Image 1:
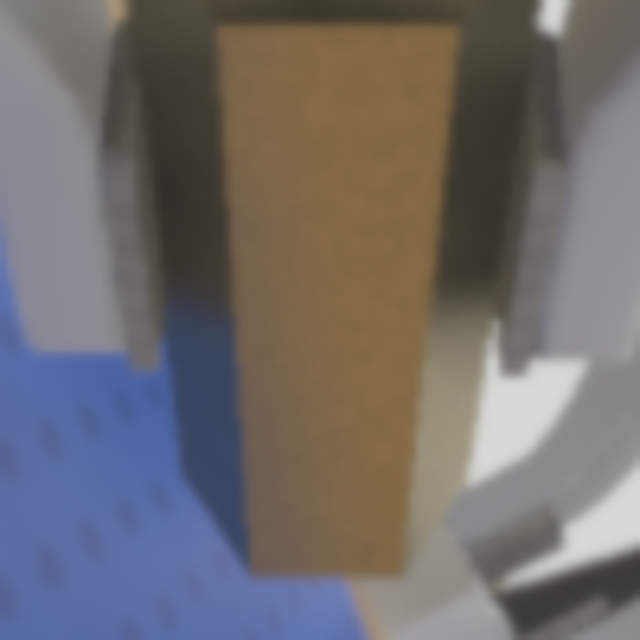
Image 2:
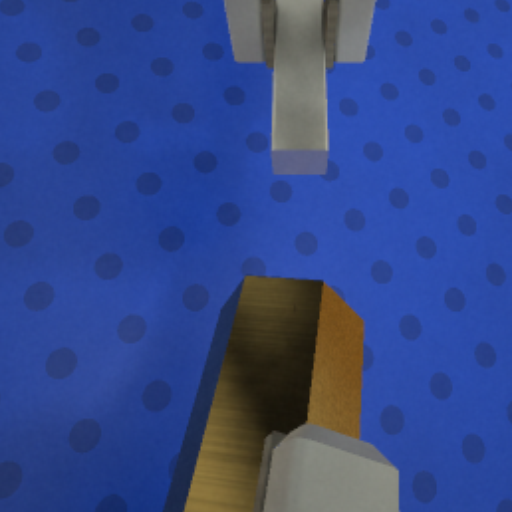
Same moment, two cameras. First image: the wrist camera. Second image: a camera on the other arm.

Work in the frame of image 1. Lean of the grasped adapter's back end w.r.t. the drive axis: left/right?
Right
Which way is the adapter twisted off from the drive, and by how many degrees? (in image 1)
Counterclockwise, 7°
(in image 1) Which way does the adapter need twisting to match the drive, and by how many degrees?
Clockwise, 7°
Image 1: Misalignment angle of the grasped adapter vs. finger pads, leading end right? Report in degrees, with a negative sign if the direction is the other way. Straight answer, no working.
0
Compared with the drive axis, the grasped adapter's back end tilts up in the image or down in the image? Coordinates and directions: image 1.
Up
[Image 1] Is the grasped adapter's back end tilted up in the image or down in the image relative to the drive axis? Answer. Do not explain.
Up
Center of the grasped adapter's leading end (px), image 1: [325, 475]
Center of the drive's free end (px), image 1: [408, 568]
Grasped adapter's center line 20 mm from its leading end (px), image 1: [329, 295]
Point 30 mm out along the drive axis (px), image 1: [325, 457]
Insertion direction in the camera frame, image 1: [0.24, 0.25, 0.94]
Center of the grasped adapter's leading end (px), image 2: [291, 312]
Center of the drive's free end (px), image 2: [299, 163]
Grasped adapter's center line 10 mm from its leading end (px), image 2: [279, 382]
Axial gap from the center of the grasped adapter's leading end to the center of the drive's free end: 24.3 mm
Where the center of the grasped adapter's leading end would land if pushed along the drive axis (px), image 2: [292, 165]
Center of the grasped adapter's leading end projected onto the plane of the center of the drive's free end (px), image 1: [393, 561]
